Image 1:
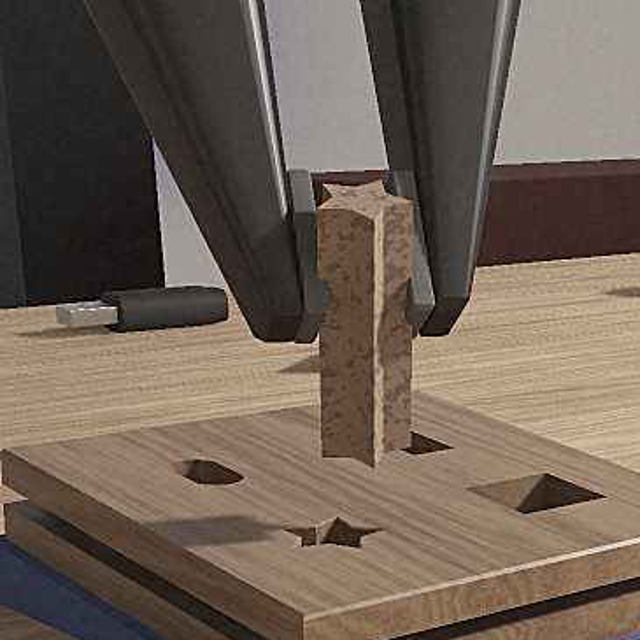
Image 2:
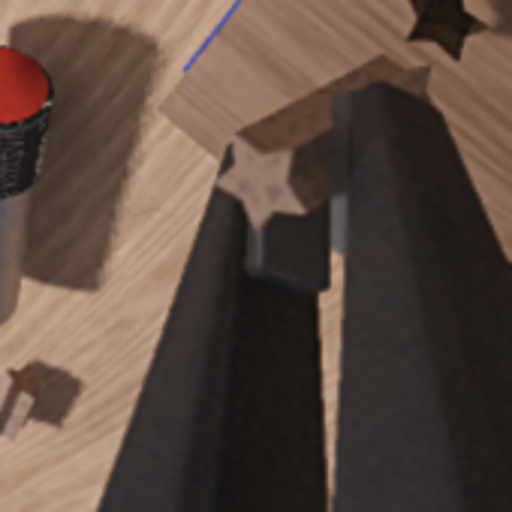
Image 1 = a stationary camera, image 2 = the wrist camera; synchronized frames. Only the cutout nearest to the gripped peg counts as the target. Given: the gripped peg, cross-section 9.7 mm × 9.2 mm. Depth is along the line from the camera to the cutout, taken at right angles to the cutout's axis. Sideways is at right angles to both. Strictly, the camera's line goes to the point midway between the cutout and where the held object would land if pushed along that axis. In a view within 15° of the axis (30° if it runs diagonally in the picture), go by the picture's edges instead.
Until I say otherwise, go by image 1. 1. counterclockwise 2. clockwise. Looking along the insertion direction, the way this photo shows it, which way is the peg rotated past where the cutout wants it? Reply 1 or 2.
2

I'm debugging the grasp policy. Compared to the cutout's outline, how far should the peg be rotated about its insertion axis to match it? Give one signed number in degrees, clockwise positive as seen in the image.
-18°

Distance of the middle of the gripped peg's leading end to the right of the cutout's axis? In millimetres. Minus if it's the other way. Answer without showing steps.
3.4

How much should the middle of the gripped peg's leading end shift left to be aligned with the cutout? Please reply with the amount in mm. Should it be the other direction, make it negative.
3.4

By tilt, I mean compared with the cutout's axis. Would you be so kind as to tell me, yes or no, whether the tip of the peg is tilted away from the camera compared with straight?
Yes

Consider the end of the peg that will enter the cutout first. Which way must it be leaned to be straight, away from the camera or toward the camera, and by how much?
Toward the camera, 16°

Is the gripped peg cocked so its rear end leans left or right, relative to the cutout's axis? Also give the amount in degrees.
0°

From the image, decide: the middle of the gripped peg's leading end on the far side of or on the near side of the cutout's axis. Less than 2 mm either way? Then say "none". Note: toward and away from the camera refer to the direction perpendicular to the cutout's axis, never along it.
Far side

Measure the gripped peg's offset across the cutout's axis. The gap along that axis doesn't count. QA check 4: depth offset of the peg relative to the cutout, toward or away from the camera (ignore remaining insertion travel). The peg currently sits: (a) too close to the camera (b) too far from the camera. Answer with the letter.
b

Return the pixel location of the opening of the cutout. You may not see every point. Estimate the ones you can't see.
(331, 533)

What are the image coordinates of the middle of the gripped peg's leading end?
(363, 444)

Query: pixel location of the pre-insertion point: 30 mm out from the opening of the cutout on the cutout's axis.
(328, 259)

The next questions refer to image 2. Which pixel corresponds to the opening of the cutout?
(444, 22)

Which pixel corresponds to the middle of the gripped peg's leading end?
(403, 92)

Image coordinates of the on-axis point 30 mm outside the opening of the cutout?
(345, 176)

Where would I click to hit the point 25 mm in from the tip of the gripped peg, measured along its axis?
(285, 167)

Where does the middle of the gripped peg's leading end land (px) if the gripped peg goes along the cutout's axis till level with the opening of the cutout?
(429, 51)

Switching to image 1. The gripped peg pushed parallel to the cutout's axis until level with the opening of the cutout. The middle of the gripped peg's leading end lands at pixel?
(363, 523)

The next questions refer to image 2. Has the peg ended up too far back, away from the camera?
Yes

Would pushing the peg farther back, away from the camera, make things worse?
Yes
